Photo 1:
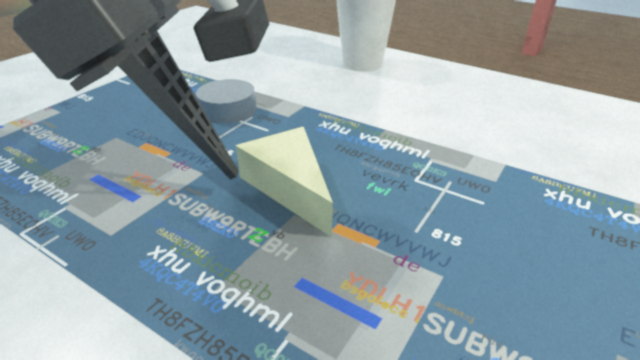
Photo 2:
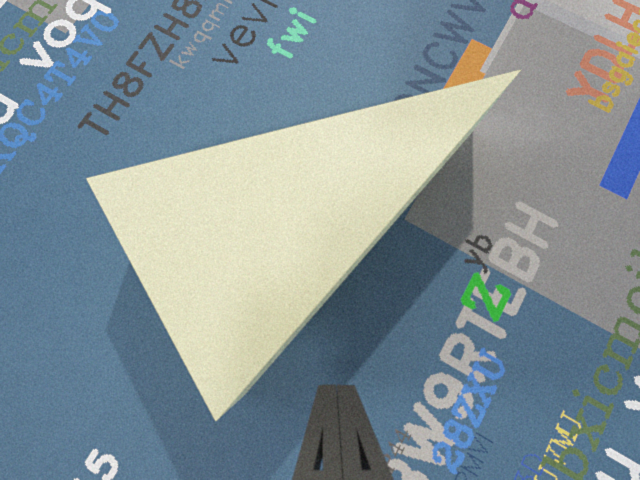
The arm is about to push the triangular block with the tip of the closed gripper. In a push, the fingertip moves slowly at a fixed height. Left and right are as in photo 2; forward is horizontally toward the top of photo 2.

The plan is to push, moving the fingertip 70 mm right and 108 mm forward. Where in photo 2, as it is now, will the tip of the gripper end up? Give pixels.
[570, 7]

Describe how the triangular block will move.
It slides along with almost no turn.

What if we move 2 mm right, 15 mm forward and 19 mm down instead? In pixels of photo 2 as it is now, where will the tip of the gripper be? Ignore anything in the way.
[340, 329]

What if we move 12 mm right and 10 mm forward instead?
[386, 353]
